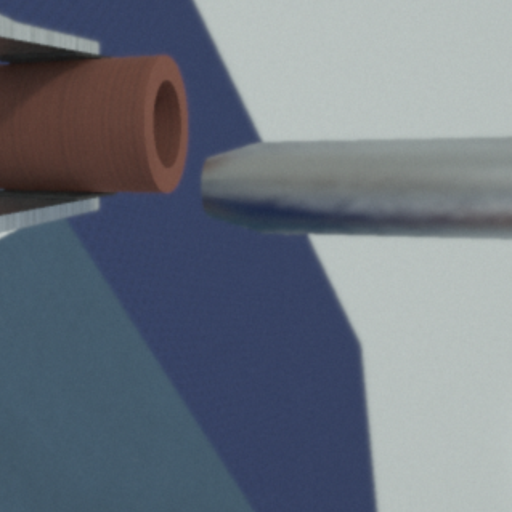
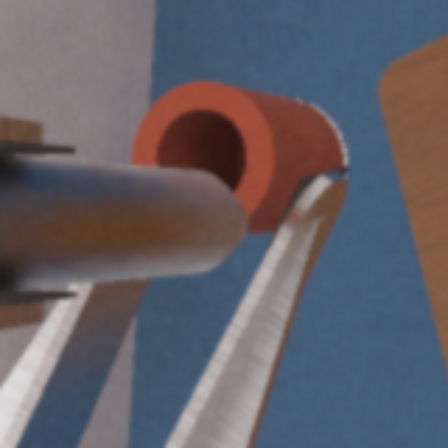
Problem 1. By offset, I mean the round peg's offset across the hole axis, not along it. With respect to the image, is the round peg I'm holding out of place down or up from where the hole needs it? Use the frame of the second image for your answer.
down
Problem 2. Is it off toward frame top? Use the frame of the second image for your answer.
No
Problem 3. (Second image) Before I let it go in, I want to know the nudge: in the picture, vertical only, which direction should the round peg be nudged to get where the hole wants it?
Up
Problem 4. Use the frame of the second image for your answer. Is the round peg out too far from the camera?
No
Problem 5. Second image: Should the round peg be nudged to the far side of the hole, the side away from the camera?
Yes
